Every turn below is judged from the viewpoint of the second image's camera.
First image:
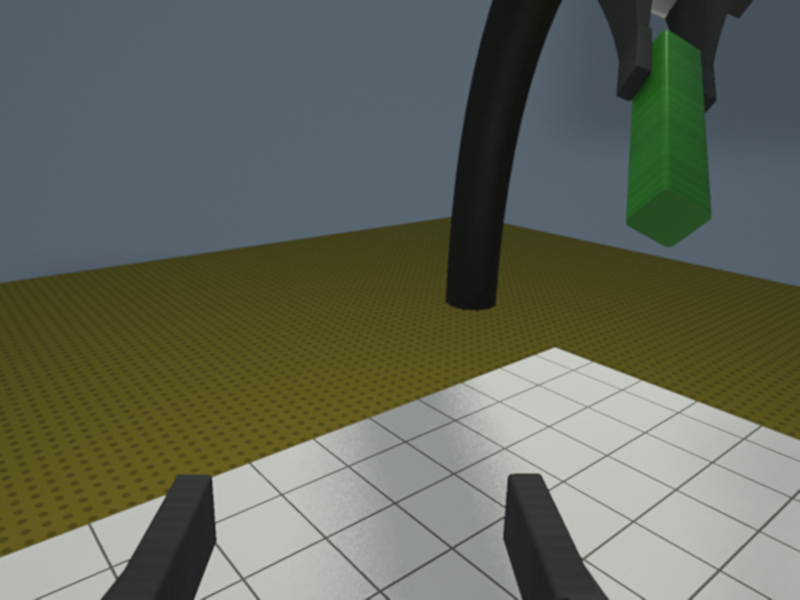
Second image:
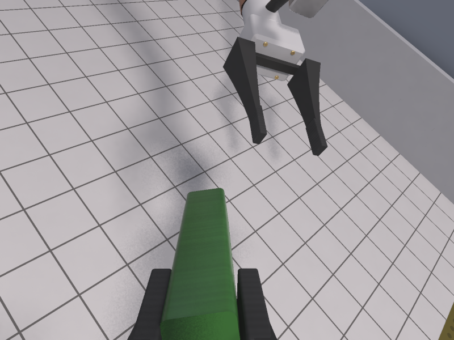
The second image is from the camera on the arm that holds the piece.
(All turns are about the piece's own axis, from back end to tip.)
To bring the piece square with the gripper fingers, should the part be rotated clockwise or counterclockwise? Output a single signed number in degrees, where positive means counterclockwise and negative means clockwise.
-8.7

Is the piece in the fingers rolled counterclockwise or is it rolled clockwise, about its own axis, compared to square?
counterclockwise
